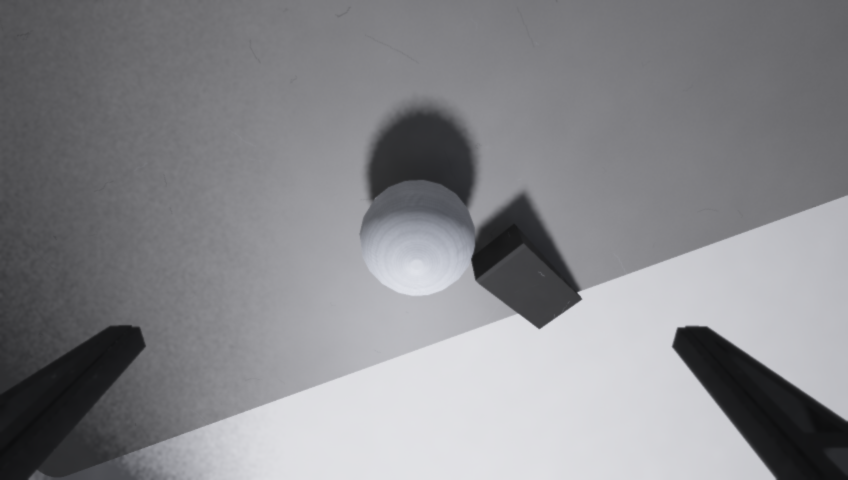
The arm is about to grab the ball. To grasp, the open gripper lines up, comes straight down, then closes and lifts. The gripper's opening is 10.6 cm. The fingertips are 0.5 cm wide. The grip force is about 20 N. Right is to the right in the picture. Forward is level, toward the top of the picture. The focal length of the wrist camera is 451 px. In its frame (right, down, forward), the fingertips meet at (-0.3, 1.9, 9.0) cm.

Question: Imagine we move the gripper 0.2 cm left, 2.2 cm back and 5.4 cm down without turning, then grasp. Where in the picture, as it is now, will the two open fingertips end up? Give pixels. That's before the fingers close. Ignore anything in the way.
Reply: (248, 290) and (570, 290)

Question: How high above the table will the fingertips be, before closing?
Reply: 5.1 cm

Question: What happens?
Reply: The fingers miss it, and close on air.

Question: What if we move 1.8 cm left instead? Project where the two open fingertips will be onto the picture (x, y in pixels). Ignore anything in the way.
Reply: (53, 335) and (582, 336)

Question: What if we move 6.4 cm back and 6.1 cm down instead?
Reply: (277, 376) and (554, 376)

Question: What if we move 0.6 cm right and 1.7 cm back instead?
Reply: (191, 399) and (682, 399)

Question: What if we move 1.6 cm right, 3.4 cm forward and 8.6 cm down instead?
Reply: (308, 100) and (617, 100)

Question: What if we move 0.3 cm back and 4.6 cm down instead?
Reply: (234, 249) and (592, 249)

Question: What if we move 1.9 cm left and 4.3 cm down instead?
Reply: (161, 244) and (532, 245)
